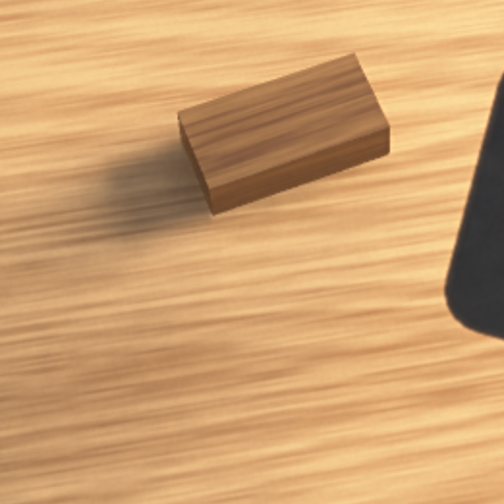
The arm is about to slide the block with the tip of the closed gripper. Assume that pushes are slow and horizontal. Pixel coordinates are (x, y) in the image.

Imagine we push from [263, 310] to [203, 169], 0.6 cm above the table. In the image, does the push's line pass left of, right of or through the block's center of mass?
Left of it

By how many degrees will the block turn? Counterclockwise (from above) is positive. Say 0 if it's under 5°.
-28
